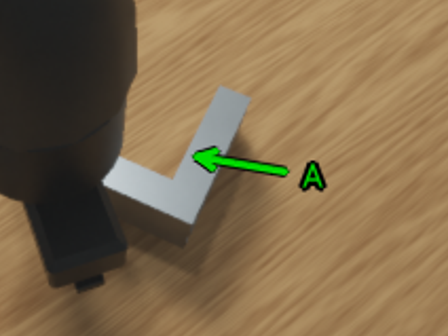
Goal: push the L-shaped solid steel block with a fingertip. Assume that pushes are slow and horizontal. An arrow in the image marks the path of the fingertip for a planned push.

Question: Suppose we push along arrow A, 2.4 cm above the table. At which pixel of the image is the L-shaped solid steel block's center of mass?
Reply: (166, 174)

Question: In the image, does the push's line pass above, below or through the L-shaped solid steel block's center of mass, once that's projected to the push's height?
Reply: Above it

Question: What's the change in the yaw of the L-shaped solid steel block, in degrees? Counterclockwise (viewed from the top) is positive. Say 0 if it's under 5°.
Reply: 8
